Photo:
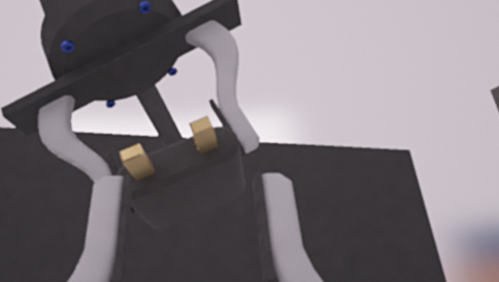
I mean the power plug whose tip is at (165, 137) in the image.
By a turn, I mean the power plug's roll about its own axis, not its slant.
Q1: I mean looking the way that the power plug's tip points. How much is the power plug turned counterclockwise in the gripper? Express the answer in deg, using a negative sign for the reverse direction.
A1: 5

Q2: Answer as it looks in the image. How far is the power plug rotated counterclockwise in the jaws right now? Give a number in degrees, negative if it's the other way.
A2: -5

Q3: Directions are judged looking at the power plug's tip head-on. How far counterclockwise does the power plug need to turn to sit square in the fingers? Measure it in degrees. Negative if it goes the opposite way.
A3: 5
